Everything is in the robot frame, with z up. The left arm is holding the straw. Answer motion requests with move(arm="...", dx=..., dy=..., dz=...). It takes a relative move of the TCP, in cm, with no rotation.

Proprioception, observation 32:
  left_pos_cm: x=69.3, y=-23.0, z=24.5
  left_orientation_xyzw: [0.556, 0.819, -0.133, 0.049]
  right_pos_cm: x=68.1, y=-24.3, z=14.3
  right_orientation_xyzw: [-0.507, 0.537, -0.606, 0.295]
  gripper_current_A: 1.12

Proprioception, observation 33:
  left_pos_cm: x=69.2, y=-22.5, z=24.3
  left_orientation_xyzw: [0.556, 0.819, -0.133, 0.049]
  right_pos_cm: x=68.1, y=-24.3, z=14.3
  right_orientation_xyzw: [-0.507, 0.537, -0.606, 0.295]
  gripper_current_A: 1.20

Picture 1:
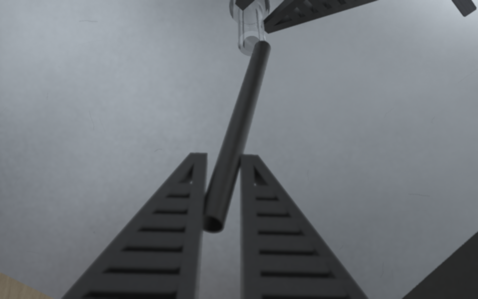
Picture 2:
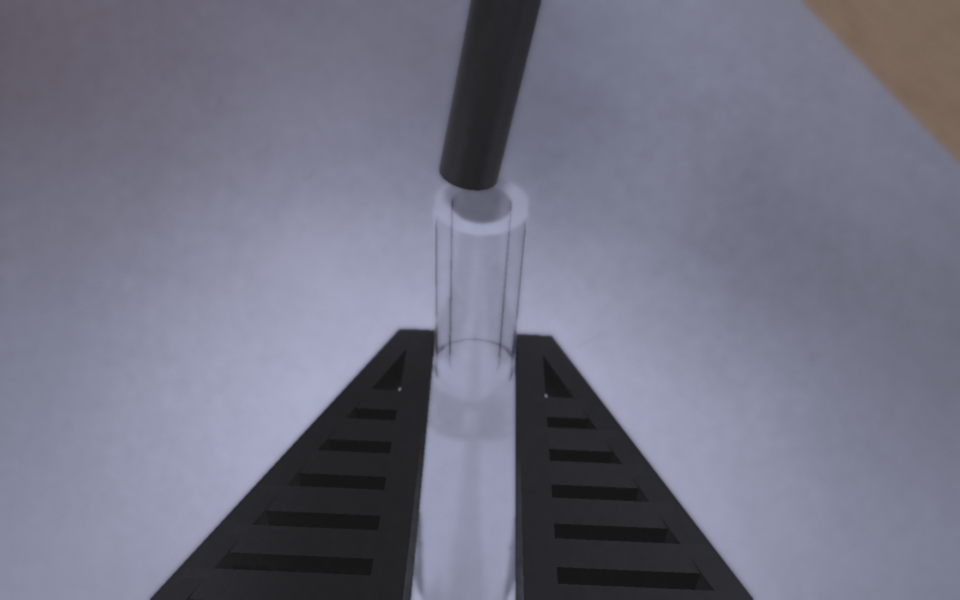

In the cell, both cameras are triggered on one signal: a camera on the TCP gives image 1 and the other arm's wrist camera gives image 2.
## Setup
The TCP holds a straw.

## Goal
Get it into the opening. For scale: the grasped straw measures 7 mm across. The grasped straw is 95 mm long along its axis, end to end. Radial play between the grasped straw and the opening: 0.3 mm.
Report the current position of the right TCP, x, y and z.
x=68.1, y=-24.3, z=14.3
